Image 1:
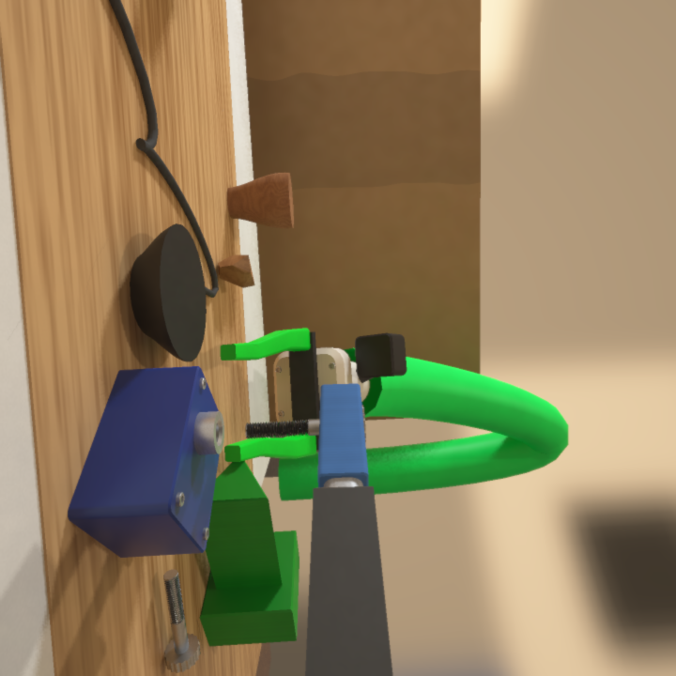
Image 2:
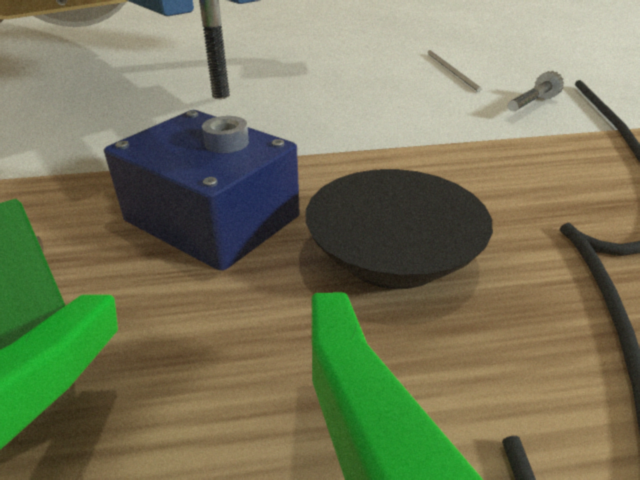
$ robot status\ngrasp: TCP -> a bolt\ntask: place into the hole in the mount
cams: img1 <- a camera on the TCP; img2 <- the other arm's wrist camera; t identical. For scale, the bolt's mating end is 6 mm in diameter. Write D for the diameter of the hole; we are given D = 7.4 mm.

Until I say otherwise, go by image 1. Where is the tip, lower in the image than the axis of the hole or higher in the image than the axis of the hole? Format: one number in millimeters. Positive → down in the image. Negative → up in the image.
0
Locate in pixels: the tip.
(246, 431)
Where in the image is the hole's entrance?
(219, 432)
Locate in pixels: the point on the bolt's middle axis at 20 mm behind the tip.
(302, 427)
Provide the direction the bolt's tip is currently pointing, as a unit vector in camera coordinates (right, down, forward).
[-1.00, 0.05, -0.02]
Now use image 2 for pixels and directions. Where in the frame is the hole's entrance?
(224, 124)
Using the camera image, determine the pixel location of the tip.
(221, 96)
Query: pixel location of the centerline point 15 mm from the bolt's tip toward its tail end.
(215, 49)
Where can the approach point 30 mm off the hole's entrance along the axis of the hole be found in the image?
(212, 32)
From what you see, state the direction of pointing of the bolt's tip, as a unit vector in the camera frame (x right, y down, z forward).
[0.01, 0.80, 0.60]
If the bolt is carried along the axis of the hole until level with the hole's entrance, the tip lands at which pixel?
(224, 124)
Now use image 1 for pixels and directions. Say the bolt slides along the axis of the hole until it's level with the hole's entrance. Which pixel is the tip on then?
(219, 432)
